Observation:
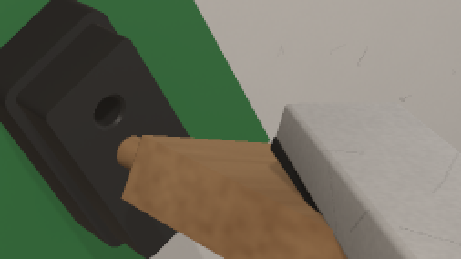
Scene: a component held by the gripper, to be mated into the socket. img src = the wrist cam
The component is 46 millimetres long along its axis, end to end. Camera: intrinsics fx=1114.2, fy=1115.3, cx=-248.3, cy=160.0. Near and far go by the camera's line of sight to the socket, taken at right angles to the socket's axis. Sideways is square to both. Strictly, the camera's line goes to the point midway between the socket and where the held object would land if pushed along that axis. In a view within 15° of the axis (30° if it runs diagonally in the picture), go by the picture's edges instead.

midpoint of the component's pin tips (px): (182, 152)
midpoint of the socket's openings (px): (138, 155)
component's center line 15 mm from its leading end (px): (256, 190)
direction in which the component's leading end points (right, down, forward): [-0.41, -0.37, 0.83]
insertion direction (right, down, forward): [-0.38, -0.40, 0.83]
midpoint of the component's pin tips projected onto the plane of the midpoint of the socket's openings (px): (138, 128)
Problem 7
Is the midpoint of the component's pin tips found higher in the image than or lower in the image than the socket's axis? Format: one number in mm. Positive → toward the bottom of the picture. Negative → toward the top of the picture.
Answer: -3.9
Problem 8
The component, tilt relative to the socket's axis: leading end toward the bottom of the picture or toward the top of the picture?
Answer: down
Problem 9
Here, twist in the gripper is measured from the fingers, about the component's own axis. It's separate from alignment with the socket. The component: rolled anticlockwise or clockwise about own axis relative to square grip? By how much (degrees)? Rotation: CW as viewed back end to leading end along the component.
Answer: 18.0° clockwise
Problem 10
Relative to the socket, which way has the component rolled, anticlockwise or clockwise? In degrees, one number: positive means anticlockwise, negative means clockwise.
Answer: +37.3
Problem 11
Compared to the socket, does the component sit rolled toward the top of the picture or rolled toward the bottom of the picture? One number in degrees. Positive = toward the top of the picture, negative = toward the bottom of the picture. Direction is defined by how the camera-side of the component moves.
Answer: -37.3
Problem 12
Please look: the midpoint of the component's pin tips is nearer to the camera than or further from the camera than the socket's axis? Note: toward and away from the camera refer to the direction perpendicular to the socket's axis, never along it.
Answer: nearer
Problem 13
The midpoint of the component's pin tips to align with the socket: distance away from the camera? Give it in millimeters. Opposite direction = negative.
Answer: +3.5
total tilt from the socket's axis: 2.7°
